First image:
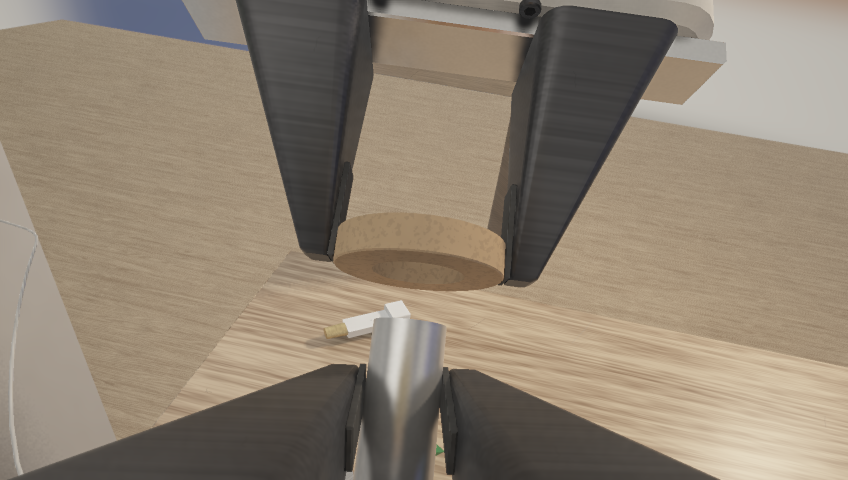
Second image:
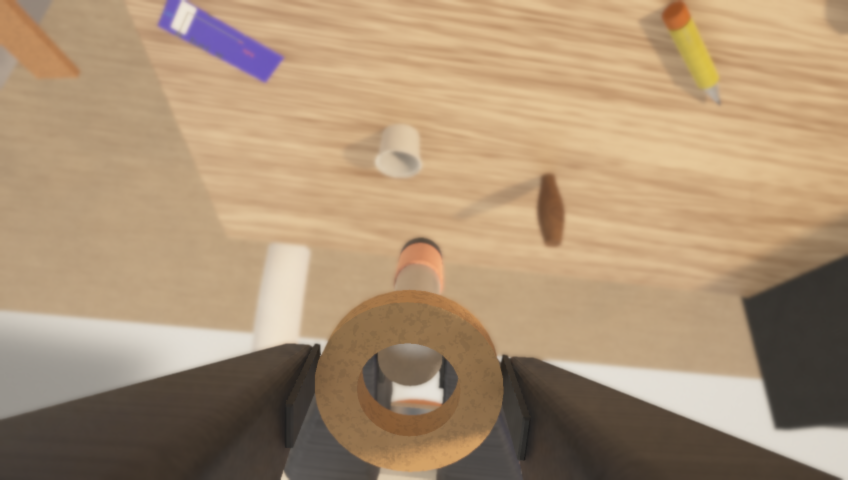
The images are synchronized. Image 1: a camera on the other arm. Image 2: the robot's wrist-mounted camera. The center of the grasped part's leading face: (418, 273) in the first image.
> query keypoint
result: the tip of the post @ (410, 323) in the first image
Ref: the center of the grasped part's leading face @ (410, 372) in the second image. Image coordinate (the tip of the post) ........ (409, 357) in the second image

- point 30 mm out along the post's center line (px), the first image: (425, 182)
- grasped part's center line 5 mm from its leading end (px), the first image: (420, 250)
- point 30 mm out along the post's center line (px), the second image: (400, 446)
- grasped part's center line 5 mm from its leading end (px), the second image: (409, 385)
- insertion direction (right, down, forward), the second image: [0.02, -0.25, 0.97]
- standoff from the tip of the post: 10.6 mm
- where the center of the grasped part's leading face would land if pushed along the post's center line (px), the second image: (413, 348)
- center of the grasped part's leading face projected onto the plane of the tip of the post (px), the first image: (412, 325)
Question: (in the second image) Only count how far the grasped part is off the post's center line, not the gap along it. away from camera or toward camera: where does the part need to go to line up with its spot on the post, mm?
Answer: away from camera, 2.4 mm
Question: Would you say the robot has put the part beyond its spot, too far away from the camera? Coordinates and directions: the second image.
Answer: No
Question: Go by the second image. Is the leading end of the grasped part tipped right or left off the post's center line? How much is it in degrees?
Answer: 0 degrees
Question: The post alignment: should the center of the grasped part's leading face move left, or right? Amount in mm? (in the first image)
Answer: 0.5 mm left
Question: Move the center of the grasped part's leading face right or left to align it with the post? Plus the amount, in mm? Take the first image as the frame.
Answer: 0.5 mm left
